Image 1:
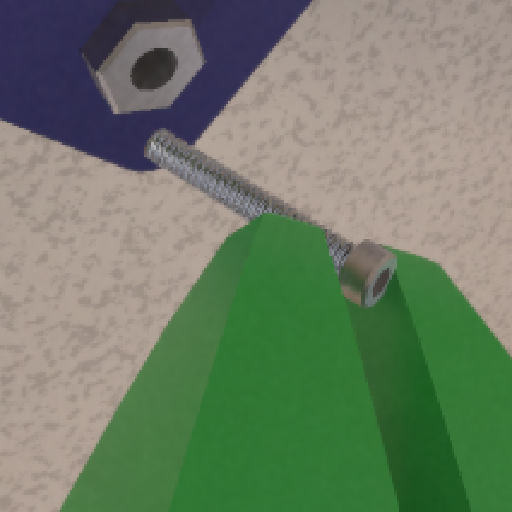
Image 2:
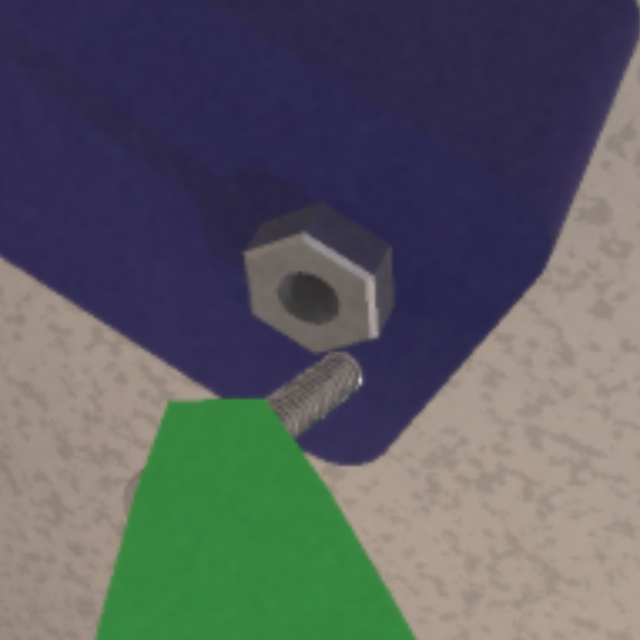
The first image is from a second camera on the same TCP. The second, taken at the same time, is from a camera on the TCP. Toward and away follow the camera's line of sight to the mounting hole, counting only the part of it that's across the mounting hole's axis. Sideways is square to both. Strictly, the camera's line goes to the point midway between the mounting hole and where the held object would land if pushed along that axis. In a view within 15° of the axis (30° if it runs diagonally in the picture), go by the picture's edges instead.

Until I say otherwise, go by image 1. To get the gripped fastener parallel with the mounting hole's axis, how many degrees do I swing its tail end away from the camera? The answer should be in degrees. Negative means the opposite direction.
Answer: -9
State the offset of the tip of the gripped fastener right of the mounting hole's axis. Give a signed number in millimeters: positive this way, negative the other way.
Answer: -3.6
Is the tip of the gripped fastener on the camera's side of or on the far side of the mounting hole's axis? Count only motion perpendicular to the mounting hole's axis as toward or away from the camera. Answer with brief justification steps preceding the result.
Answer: Image 1: tip at (155, 143), mounting hole at (154, 69)
Image 2: tip at (342, 372), mounting hole at (308, 298)
Let g be the gap along the axis, d the offset away from image 1's camera, and s the offset to the right in image 1
s ≈ -3.6 mm
In image 1 it looks 5.1 mm out along the axis: 0.7 g + 0.71 d + 0.02 s = 5.1
In image 2 it looks 3.1 mm out along the axis: 0.71 g - 0.64 d - 0.29 s = 3.1
Solving: g = 5.0 mm, d = 2.3 mm
=> Far side
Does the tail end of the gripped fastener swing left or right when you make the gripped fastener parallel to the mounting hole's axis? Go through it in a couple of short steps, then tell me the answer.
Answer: Tip at (155, 143)
20 mm back along its center line: (347, 261)
If it were straight, that would be at (272, 311)
The difference has a component of 90.2 px right
At about 13.51 px/mm, that's 90.2 / 13.51 = 6.7 mm
Its tail end leans asin(6.7 / 20) = 20° that way, so its tip points left
=> Left
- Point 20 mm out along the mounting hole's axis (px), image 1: (268, 220)
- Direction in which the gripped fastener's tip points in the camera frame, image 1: [-0.77, -0.41, 0.50]
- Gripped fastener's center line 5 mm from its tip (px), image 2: (308, 397)
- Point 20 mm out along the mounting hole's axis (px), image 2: (189, 506)
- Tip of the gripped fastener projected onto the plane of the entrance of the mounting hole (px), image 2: (366, 324)
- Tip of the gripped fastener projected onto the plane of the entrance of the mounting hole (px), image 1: (131, 109)
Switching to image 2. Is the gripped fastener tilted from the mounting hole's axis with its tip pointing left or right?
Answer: Right
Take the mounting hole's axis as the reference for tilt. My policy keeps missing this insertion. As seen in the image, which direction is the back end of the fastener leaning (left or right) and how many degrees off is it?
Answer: Left, 14 degrees
